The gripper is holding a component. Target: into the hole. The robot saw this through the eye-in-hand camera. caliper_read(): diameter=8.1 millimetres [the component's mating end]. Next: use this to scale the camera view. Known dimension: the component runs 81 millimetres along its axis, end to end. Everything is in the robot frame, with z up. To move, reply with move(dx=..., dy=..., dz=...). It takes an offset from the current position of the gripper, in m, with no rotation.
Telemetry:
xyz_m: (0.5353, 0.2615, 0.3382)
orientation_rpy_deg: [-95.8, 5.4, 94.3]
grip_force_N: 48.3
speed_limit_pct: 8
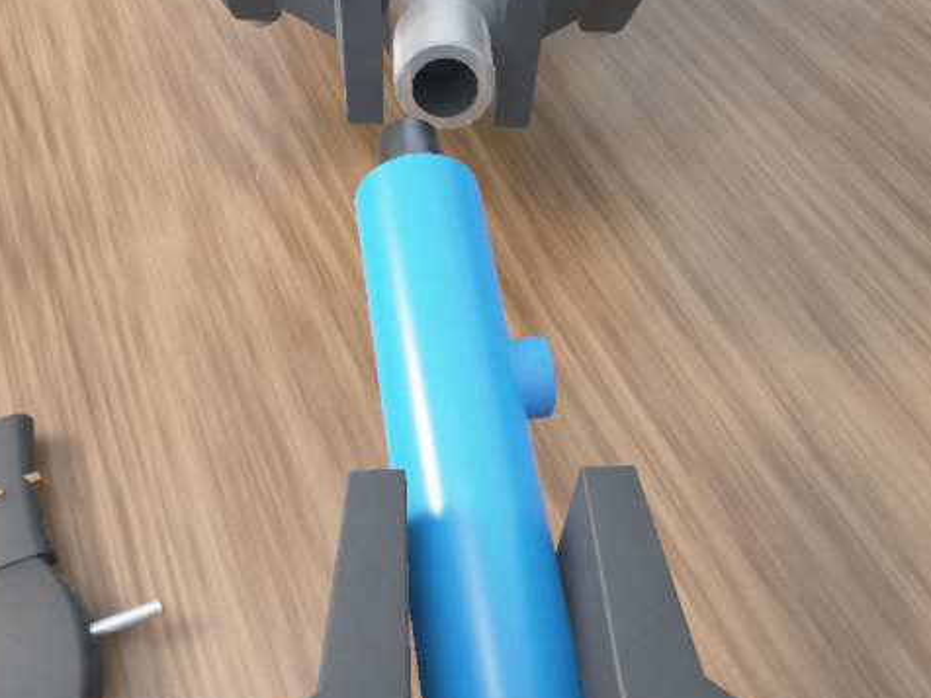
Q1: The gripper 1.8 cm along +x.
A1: move(dx=0.0180, dy=0.0000, dz=0.0000)
